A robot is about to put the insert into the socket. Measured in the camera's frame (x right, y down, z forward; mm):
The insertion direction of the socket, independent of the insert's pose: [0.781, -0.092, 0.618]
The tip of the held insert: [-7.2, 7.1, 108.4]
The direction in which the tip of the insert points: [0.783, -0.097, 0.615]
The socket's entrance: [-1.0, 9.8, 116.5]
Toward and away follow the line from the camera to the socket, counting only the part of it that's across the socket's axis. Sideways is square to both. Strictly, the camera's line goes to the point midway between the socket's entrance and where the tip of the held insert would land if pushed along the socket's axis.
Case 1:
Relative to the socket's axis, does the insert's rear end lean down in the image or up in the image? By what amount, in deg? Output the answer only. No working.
0°
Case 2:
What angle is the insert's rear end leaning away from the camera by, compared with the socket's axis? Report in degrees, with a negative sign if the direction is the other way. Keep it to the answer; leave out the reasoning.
0
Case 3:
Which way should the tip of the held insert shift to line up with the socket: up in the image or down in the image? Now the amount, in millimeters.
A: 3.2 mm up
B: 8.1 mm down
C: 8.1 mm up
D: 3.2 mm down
D
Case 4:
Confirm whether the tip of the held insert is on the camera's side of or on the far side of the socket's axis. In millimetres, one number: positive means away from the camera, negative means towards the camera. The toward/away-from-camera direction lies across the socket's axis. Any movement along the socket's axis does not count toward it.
-3.0
